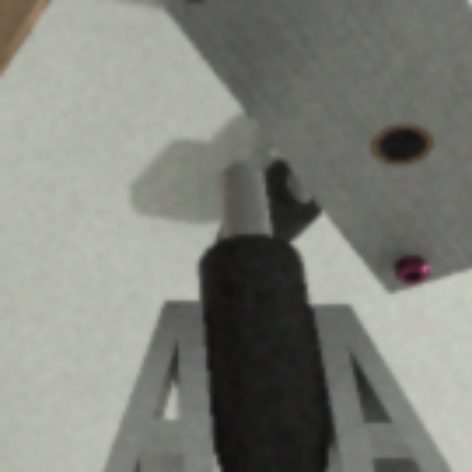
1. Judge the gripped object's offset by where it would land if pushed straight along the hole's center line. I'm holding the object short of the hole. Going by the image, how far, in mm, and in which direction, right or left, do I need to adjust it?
19 mm, right
